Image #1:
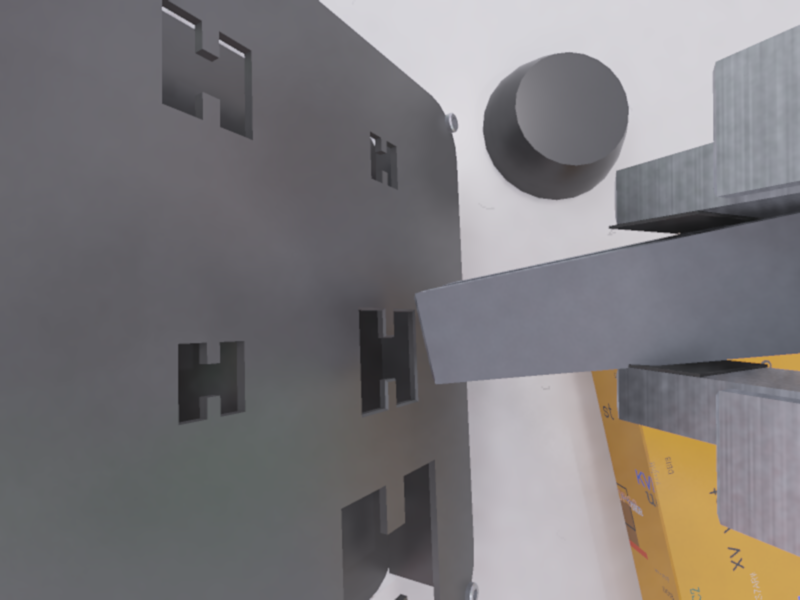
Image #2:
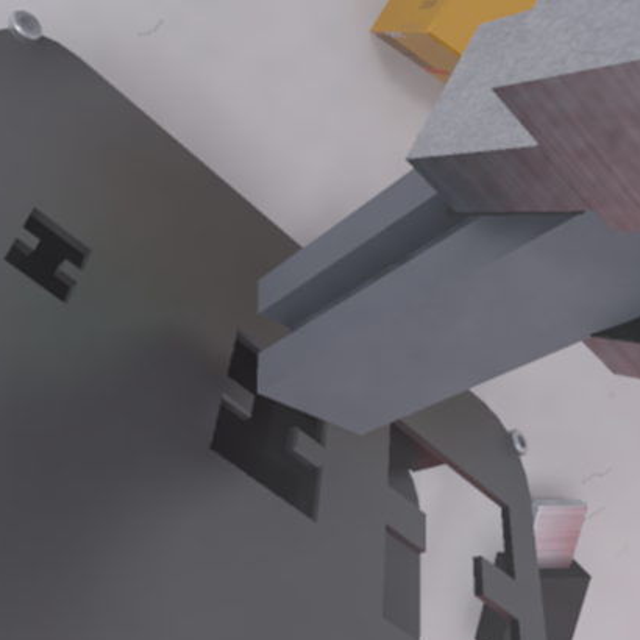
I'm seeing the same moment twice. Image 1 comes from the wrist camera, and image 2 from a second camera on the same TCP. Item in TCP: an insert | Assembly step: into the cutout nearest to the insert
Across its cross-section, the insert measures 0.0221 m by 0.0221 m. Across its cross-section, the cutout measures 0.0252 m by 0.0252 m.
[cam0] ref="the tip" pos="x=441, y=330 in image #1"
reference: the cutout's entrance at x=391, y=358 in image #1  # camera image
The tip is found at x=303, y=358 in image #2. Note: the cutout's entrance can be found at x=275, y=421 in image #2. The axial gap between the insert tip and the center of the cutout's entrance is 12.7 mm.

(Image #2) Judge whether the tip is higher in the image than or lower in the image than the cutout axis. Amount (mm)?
higher, 8.4 mm
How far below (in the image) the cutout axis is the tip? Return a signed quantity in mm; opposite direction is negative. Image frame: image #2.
-8.4
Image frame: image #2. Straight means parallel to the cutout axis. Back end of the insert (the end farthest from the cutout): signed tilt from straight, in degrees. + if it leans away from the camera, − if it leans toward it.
-4°
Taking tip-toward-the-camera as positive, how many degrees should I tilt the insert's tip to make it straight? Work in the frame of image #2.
4 degrees
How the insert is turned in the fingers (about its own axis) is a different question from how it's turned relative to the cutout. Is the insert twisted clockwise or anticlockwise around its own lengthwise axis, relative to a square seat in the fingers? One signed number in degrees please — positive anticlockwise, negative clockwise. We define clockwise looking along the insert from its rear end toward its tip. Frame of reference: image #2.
8
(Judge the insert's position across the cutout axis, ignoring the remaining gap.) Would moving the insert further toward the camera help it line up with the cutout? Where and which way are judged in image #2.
No
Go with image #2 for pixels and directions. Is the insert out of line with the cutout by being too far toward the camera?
Yes
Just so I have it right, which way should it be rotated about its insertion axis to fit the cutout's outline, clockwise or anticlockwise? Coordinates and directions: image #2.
Clockwise
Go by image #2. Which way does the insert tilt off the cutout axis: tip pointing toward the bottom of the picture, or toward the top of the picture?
down
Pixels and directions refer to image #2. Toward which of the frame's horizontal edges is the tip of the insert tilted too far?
Toward the bottom edge
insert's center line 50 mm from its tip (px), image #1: x=660, y=296
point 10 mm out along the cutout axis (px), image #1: x=423, y=358
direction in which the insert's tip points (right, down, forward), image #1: [-0.83, 0.17, 0.53]
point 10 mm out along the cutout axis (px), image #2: x=316, y=406
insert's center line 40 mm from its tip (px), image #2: x=497, y=248
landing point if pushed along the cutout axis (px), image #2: x=253, y=380
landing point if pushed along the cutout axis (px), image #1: x=400, y=331
